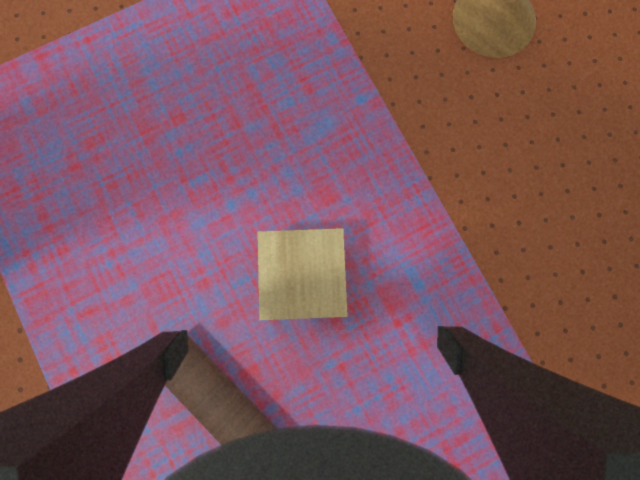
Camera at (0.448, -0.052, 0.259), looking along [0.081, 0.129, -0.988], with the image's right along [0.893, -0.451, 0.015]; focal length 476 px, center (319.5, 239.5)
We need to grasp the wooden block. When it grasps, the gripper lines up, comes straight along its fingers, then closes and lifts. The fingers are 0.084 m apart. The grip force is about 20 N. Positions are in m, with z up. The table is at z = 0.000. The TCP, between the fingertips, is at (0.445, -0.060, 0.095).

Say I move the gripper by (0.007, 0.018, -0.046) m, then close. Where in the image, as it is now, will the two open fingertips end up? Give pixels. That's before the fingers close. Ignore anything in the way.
(213, 290) and (404, 287)

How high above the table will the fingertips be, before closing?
0.048 m

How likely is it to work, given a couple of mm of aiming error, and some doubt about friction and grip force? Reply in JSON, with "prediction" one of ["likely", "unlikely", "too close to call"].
{"prediction": "unlikely"}

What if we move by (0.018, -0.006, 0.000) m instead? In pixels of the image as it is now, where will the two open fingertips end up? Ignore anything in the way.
(244, 331) and (491, 326)

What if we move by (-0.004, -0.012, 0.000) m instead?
(192, 379) and (443, 374)

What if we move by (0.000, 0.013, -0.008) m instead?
(178, 305) and (413, 301)

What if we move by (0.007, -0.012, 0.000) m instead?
(221, 362) and (470, 358)

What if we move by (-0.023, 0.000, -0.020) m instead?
(145, 366) and (369, 362)

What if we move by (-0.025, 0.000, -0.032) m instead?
(151, 365) and (361, 361)

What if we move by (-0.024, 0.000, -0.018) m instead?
(141, 367) and (368, 363)
